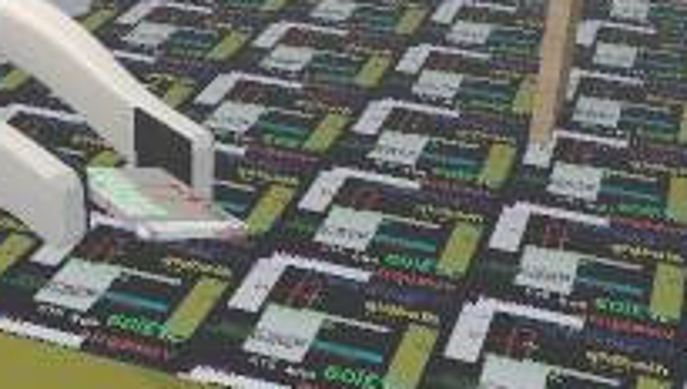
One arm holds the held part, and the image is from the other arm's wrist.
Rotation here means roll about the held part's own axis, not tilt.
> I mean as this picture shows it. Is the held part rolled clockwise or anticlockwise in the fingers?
clockwise

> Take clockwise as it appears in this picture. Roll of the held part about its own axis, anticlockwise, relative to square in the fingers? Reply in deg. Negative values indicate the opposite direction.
-16

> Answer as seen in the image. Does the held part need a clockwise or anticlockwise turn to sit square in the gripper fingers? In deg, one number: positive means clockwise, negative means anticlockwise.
-16
